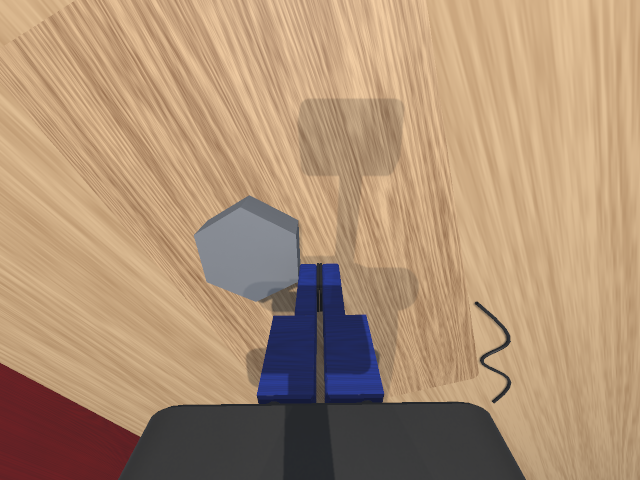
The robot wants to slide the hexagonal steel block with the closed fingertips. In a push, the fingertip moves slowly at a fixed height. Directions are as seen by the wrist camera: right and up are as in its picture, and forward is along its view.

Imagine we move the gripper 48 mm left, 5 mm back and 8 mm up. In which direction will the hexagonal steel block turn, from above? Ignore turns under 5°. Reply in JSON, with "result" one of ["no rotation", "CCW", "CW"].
{"result": "CW"}

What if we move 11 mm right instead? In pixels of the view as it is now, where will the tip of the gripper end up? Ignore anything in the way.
(333, 273)
